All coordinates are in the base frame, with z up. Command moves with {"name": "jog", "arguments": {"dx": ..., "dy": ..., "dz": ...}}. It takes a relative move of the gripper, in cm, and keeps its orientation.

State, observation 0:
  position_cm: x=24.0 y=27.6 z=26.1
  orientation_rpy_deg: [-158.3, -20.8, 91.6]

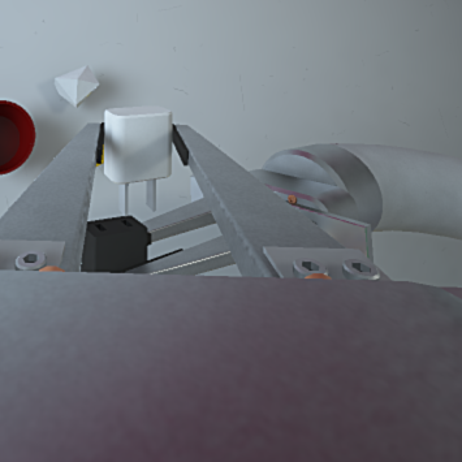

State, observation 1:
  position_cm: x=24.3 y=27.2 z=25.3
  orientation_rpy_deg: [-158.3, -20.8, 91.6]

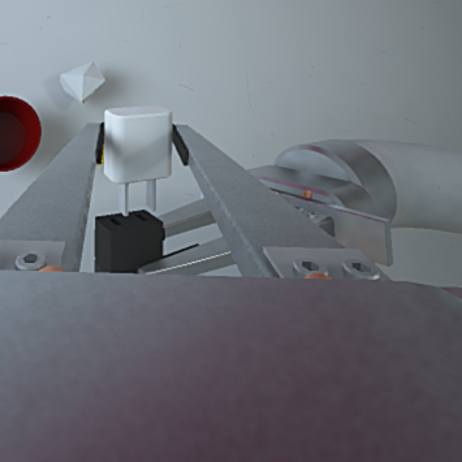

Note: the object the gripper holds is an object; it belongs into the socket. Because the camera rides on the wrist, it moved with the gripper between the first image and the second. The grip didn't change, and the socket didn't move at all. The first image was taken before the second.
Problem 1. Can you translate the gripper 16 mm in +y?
{"name": "jog", "arguments": {"dx": 0.0, "dy": 1.6, "dz": 0.0}}
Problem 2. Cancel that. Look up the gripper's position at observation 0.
x=24.0 y=27.6 z=26.1
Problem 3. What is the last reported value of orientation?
[-158.3, -20.8, 91.6]
